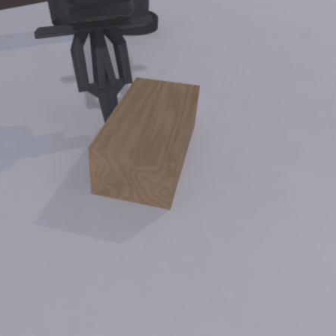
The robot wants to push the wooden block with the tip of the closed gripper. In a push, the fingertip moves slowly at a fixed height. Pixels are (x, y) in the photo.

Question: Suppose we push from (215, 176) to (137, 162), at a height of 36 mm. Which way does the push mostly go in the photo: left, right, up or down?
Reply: left

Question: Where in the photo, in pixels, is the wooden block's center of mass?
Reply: (150, 134)

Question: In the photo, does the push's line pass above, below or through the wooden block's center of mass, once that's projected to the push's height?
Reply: Below it

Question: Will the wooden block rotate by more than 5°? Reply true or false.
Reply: true
